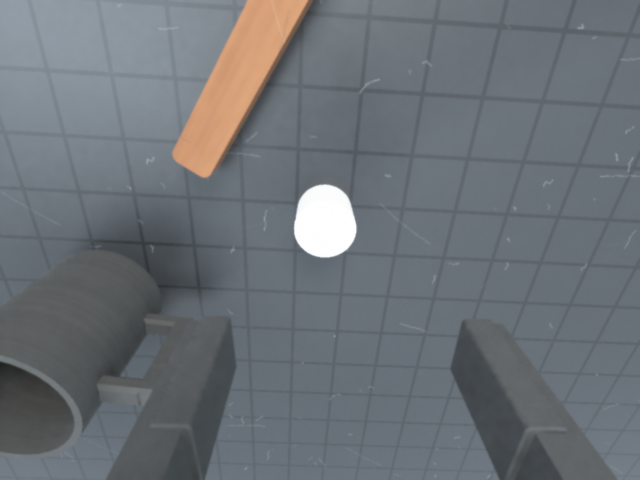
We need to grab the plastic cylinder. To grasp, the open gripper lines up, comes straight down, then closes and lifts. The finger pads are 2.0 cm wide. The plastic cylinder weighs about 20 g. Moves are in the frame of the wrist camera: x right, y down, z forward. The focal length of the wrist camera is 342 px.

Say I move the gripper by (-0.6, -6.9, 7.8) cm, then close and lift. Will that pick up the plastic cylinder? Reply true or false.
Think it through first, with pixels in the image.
Open fingertips: (258, 176) and (389, 178)
Their height above the table: 0.7 cm
Way in: clear.
The fingers overlap it by 2.1 cm from their tips.
They meet a corner or a slope.
That's too steep for friction to hold.
Answer: false

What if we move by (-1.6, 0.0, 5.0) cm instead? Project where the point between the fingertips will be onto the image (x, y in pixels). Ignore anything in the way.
(303, 312)

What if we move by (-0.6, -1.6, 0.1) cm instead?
(327, 293)
